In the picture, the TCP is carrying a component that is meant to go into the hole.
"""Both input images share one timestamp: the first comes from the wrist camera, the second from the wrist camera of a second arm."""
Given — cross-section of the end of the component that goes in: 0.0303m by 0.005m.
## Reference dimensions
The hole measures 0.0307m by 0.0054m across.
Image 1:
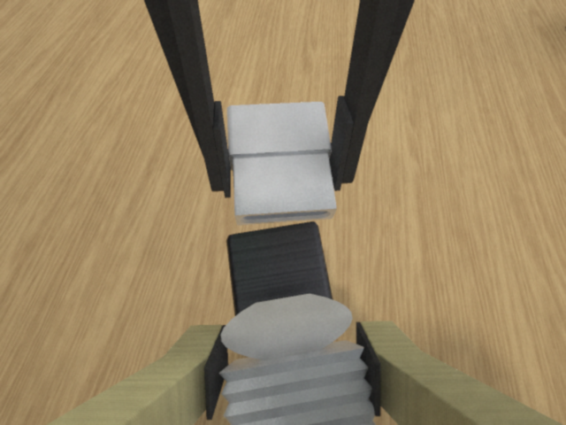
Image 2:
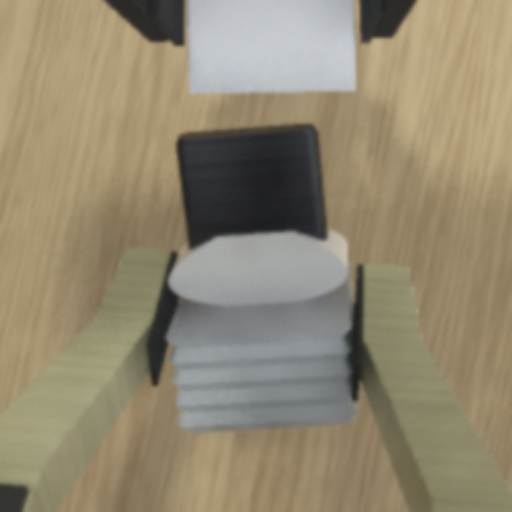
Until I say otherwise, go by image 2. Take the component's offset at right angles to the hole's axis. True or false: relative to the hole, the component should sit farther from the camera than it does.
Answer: True
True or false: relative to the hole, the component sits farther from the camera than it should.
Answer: False
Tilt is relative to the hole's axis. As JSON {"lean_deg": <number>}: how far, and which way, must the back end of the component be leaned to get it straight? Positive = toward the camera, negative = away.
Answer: {"lean_deg": 4}
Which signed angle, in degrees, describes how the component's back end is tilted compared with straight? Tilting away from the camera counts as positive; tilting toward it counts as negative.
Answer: +4°
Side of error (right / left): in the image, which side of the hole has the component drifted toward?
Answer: Left
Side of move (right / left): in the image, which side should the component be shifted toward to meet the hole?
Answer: Right
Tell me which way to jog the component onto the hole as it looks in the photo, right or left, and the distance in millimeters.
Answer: Right, 6.1 millimeters
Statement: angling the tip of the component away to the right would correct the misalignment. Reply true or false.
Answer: true
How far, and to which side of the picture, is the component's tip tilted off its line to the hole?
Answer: 5° to the left
